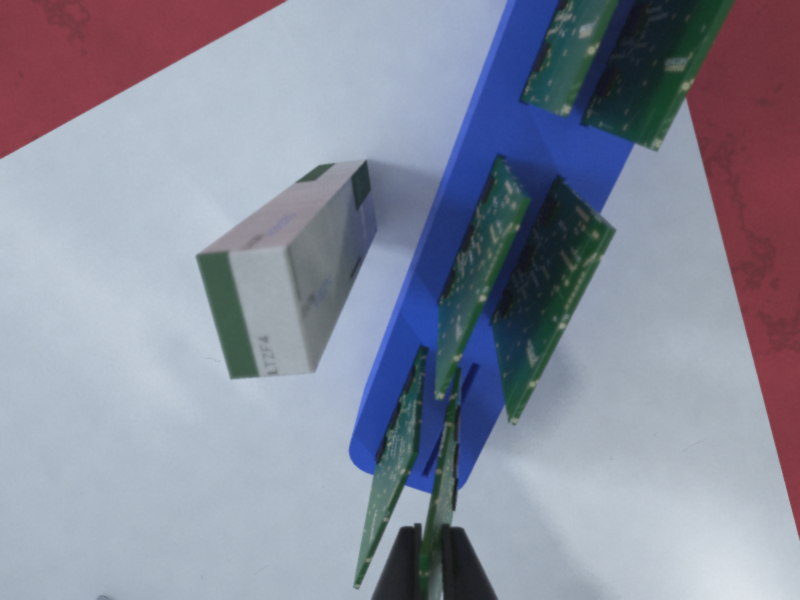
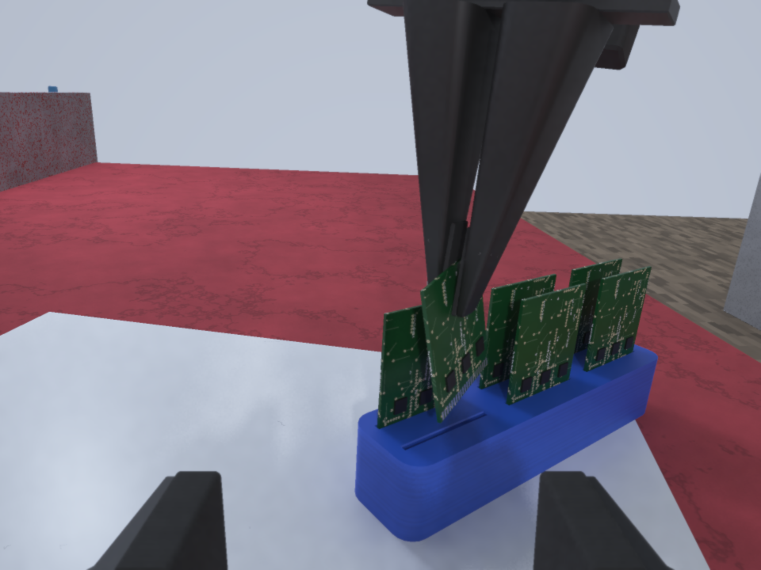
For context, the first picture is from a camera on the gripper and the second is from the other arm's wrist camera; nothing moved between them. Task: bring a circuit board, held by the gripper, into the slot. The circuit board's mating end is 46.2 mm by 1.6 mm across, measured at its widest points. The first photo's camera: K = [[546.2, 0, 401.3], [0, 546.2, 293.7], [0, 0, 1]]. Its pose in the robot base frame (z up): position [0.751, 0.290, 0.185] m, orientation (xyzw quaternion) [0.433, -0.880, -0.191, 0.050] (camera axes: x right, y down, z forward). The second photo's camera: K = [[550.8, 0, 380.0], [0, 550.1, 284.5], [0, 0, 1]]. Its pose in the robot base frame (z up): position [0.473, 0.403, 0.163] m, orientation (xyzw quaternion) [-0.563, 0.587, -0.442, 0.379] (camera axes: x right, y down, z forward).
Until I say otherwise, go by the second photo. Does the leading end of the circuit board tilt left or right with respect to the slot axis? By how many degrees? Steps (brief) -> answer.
Leading end at (464, 390)
50 mm back along its center line: (453, 281)
If it were straight, that would be at (478, 276)
The difference has a component of 24.2 px left
At about 2.63 px/mm, that's 24.2 / 2.63 = 9.2 mm
Its rear end leans asin(9.2 / 50) = 11° that way, so its leading end points right
So: 11° right
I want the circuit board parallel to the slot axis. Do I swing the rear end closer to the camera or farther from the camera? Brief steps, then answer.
If it were straight, the circuit board would be seen about 61° from end-on
It's seen about 56° from end-on
Its rear end leans 61 - 56 = 5° closer to the camera, so its leading end points farther from the camera
So: farther
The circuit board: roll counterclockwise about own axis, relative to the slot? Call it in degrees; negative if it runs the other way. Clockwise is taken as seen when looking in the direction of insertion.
19
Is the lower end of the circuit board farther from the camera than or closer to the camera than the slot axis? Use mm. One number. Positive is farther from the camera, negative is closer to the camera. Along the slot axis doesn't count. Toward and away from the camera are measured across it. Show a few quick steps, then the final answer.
The second photo: leading end at (464, 390), slot at (447, 429)
The first photo: leading end at (457, 427), slot at (448, 422)
Let g be the gap along the axis, d the offset away from the second photo's camera, and s the offset to the right in the second photo
s ≈ 5.4 mm
In the second photo it looks 16.4 mm out along the axis: 0.84 g + 0.54 d - 0.01 s = 16.4
In the first photo it looks 1.3 mm out along the axis: 0.58 g - 0.76 d - 0.29 s = 1.3
Solving: g = 14.8 mm, d = 7.5 mm
So: 7.5
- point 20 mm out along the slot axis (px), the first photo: (449, 463)
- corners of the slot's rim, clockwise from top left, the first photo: (472, 363), (478, 365), (427, 476), (421, 474)
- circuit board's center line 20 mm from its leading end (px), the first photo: (448, 482)
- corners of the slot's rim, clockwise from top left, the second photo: (401, 446), (483, 411), (487, 413), (405, 449)
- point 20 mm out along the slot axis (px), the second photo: (451, 386)
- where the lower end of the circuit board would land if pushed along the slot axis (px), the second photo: (461, 421)
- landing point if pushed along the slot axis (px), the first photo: (456, 399)
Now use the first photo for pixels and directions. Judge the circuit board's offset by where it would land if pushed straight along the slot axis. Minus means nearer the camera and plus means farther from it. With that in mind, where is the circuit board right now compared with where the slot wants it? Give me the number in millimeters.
-8.8 mm
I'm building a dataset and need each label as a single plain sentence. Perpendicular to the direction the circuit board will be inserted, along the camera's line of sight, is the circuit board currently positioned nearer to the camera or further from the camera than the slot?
It is positioned nearer to the camera.
